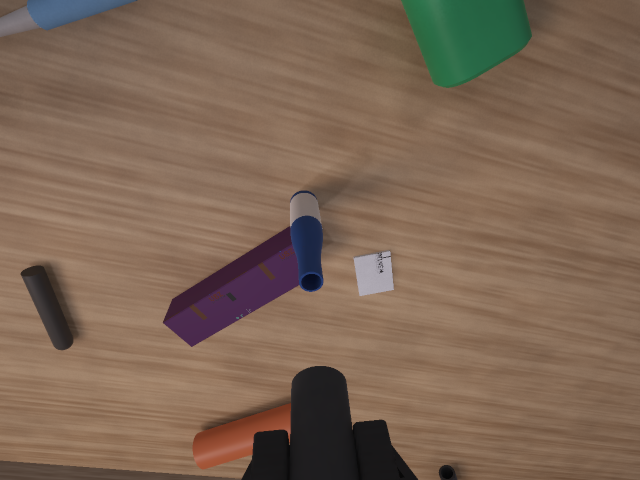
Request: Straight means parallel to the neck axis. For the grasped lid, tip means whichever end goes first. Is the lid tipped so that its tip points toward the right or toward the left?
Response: Its tip points toward the right.
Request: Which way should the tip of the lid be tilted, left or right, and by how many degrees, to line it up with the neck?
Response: Left, 1.6 degrees
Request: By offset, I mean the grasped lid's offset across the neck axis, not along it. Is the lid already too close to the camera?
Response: Yes
